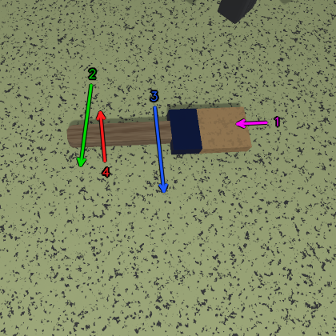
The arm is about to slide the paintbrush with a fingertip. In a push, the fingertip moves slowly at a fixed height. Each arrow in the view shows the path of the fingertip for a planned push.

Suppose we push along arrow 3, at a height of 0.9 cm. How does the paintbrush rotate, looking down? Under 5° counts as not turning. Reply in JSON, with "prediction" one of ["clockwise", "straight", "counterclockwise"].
{"prediction": "counterclockwise"}
